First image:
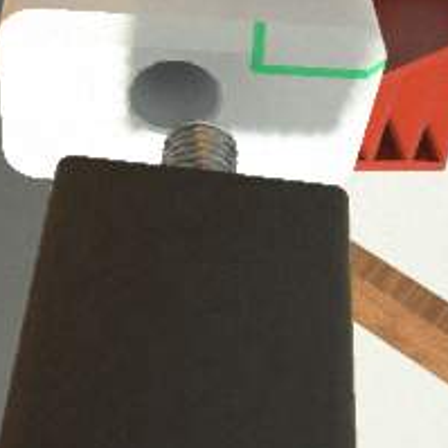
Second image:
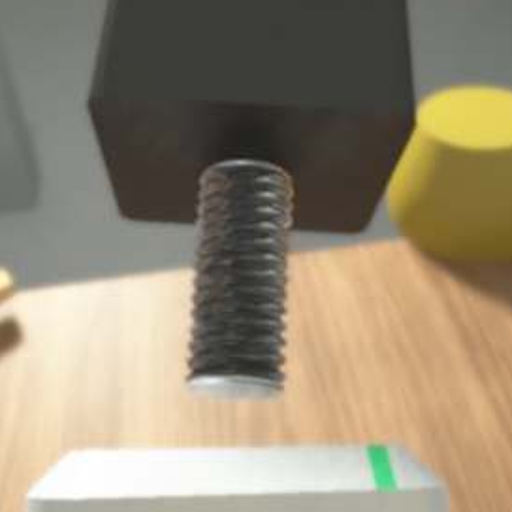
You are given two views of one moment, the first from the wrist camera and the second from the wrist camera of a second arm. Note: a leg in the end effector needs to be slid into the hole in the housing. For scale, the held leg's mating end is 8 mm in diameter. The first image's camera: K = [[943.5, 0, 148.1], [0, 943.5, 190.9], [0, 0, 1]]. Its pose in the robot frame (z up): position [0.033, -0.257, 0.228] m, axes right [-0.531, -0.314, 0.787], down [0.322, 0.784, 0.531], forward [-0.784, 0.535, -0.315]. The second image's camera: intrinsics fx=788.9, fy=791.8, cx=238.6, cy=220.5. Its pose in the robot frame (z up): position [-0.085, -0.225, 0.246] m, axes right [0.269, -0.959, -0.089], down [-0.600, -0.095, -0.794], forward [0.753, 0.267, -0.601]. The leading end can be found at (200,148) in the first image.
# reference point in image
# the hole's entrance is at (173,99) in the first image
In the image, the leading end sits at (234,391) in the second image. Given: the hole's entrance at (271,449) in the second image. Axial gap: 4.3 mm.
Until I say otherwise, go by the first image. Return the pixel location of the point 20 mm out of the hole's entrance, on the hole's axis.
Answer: (176,244)
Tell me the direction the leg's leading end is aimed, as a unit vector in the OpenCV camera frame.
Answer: [0.10, -0.65, 0.76]
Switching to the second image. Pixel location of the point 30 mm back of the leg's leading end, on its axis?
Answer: (253,56)
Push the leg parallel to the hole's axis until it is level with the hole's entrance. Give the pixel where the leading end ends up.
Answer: (236,449)
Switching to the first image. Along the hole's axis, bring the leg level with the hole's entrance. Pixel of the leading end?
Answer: (199,120)
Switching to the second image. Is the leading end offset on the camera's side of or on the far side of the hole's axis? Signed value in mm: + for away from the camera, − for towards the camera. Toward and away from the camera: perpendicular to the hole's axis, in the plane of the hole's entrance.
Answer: -3.0
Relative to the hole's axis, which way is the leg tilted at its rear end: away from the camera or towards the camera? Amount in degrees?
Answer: Away, 6°
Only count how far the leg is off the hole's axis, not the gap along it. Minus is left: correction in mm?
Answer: 2.7 mm
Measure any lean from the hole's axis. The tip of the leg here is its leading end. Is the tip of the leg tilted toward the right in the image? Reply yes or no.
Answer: no
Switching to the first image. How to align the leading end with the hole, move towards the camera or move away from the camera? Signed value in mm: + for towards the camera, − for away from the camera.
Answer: +3.1
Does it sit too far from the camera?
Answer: Yes.
